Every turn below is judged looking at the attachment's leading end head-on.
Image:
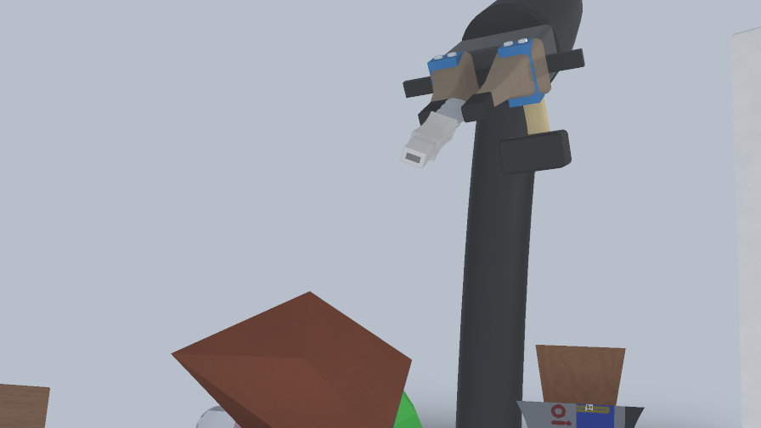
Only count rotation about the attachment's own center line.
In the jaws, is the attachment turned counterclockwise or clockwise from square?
Clockwise

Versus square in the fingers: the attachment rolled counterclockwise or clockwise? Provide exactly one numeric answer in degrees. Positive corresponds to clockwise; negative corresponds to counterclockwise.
29
